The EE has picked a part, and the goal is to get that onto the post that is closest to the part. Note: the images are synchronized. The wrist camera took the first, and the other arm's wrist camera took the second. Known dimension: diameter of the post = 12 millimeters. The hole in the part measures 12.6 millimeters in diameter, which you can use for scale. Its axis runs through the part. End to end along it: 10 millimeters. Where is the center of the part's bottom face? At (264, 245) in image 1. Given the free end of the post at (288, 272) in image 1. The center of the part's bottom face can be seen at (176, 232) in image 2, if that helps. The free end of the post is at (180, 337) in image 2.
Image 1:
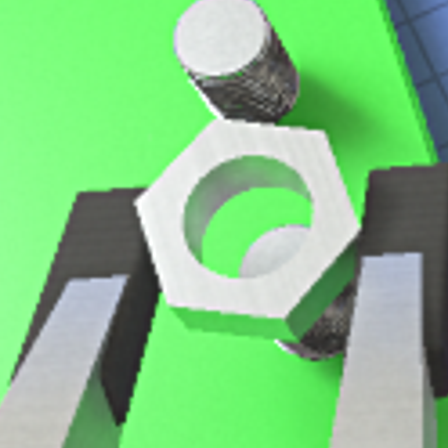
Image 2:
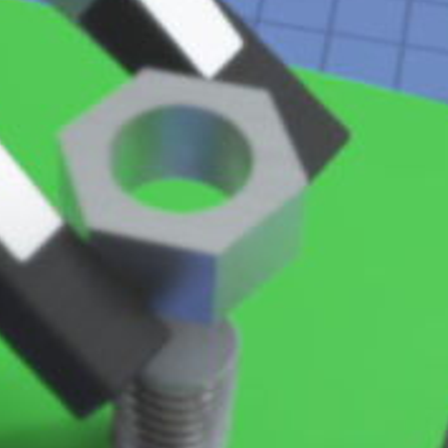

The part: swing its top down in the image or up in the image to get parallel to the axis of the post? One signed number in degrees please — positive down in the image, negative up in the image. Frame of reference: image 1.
-1
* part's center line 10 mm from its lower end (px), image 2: (179, 159)
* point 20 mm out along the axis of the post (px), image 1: (245, 217)
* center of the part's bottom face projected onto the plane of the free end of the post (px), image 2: (163, 335)
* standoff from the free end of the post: 14.8 mm
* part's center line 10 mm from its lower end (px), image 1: (248, 216)
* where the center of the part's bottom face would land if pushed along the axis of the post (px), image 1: (294, 283)

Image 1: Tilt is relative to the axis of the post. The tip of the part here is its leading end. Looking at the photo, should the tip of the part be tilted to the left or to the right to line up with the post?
To the right.

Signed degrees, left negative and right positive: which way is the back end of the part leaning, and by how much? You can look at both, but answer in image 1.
+4°
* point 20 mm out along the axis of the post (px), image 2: (199, 194)

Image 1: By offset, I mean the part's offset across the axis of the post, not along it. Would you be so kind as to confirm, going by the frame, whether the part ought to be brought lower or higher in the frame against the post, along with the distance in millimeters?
Higher, 1.3 mm

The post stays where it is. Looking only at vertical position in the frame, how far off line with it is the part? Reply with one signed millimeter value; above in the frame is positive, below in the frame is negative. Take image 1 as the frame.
-1.3 mm

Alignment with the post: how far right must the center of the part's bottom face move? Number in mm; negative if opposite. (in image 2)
1.5
